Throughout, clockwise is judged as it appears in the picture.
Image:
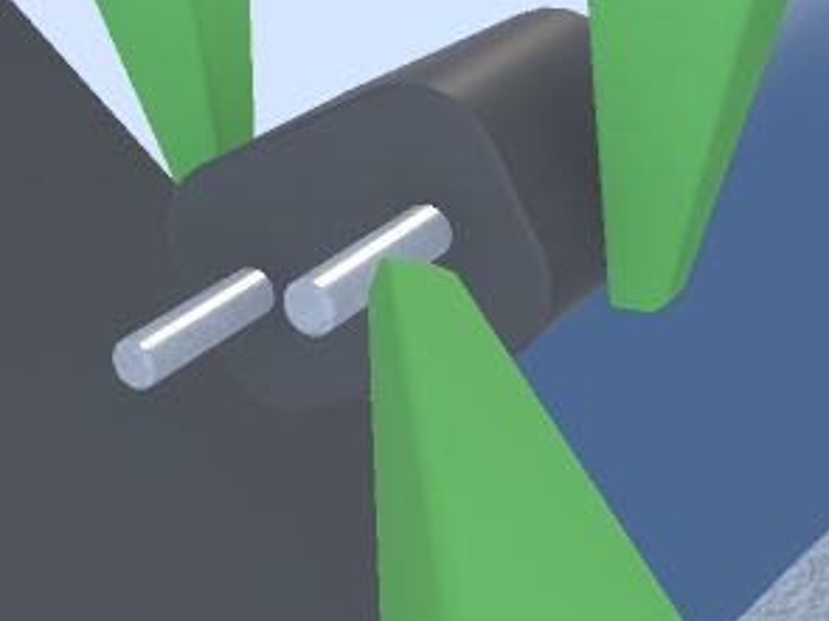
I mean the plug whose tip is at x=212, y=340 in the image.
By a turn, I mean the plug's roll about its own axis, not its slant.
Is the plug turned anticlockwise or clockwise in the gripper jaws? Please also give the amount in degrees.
Anticlockwise, 24 degrees

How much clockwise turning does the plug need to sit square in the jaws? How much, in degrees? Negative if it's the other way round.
24
